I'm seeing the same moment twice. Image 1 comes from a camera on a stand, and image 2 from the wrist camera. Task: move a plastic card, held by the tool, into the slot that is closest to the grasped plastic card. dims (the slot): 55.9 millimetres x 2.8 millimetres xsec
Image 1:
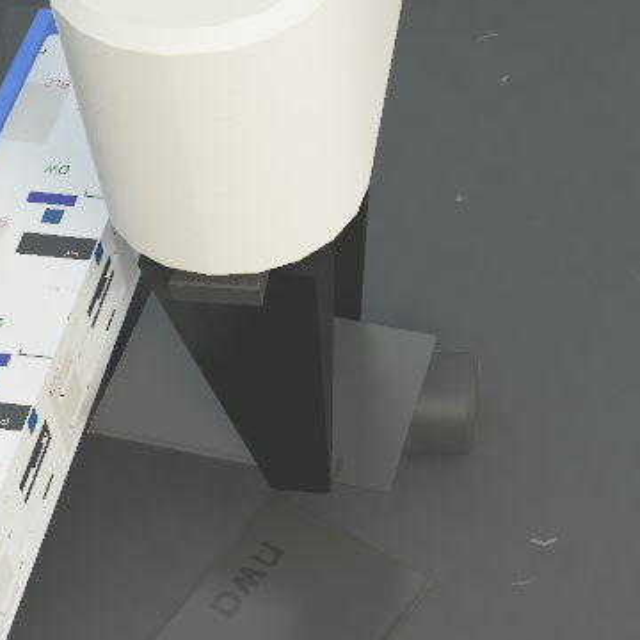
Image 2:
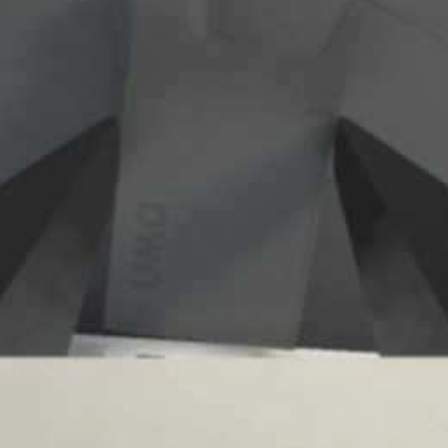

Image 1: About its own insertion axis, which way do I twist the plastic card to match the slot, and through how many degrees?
Clockwise, through 2.4 degrees.
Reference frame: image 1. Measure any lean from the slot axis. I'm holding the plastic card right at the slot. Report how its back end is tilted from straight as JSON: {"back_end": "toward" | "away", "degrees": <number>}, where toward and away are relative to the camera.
{"back_end": "toward", "degrees": 2.7}
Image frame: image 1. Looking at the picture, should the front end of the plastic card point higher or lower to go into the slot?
lower
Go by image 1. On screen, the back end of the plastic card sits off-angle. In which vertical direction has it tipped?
Down
